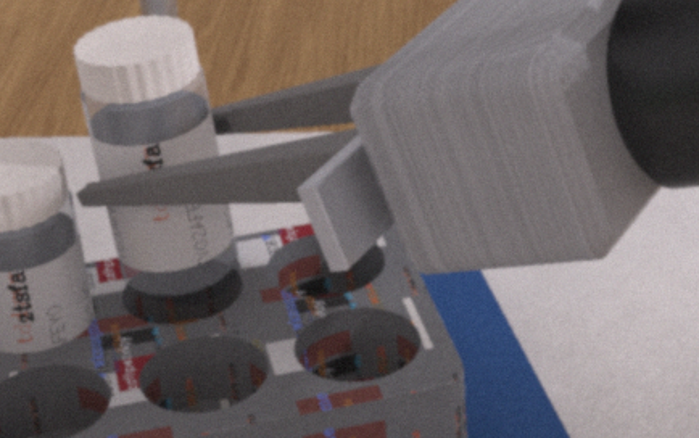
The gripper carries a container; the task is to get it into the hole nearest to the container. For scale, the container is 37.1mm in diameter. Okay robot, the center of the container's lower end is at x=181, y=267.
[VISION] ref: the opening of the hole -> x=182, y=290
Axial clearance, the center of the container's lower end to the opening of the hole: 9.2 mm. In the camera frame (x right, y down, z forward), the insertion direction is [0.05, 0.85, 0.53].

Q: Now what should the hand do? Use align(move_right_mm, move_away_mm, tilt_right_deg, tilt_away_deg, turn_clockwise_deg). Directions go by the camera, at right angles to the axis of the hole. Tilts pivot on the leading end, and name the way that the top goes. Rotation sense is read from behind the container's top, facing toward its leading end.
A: align(-0.8, 1.0, 3, -2, 0)
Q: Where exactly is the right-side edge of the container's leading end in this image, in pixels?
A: x=232, y=257
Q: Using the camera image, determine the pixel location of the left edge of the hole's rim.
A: x=121, y=299
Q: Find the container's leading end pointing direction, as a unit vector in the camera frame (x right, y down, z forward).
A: [0.11, 0.85, 0.51]
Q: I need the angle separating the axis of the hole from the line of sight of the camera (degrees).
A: 57°
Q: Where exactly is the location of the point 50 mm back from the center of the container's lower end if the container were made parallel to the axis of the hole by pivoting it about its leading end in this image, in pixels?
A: x=160, y=129
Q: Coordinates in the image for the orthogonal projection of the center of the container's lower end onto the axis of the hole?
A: x=178, y=266
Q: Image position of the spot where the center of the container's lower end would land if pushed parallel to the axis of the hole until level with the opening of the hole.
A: x=185, y=291
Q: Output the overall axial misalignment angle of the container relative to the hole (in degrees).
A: 4°
